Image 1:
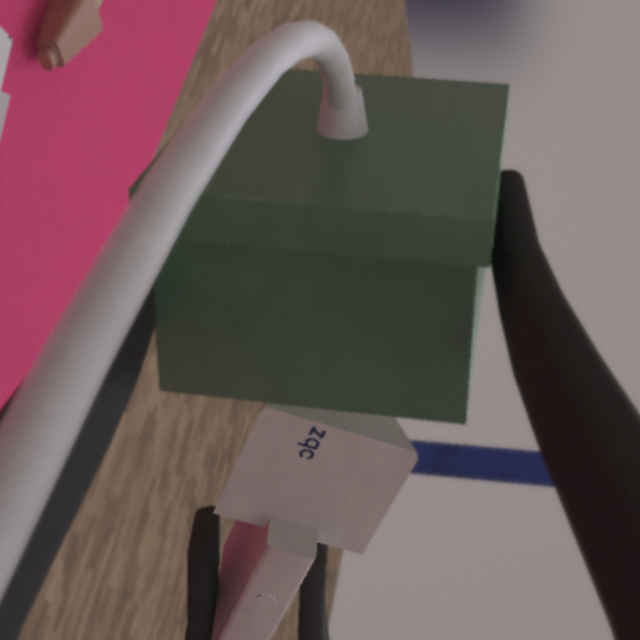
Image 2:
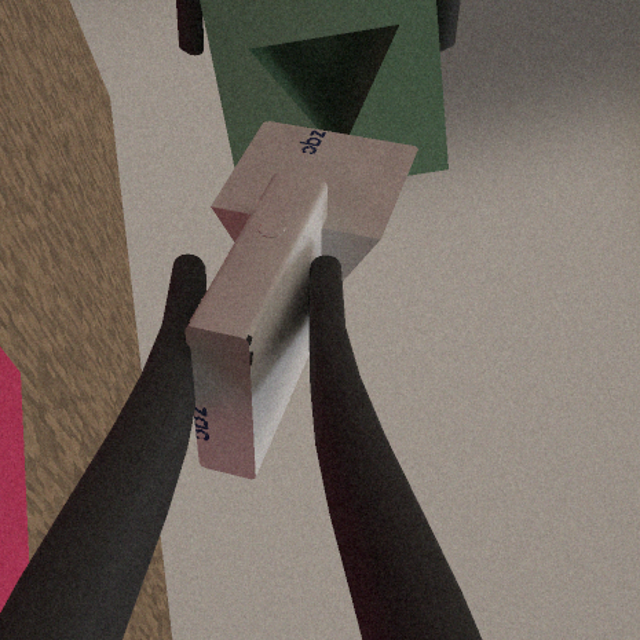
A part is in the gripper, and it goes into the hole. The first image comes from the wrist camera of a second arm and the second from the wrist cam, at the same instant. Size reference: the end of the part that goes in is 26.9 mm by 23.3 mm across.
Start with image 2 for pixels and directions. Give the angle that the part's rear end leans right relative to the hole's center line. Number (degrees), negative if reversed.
-21

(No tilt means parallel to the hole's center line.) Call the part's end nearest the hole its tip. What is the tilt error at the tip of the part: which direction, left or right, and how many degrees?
Right, 21°

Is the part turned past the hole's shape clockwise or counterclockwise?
clockwise

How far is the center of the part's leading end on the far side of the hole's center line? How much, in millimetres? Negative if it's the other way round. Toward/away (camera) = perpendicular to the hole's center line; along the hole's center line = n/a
8.4

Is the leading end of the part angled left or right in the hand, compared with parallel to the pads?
Right

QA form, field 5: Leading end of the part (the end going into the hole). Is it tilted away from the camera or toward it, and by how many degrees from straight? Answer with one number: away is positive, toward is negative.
-4°

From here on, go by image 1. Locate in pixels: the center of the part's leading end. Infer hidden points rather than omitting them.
[344, 397]

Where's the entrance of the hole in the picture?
[340, 319]

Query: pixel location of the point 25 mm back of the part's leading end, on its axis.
[293, 495]

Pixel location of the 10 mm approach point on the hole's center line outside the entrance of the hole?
[339, 374]

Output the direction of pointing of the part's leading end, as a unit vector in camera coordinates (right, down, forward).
[0.36, -0.78, -0.51]

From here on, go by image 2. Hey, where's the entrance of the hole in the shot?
[329, 78]

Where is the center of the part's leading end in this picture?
[340, 169]

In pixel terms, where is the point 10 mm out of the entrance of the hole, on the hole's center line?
[333, 100]

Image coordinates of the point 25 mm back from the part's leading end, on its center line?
[296, 258]

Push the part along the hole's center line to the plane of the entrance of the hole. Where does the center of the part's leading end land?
[331, 119]

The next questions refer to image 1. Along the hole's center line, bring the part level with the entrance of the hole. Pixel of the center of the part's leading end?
[345, 291]
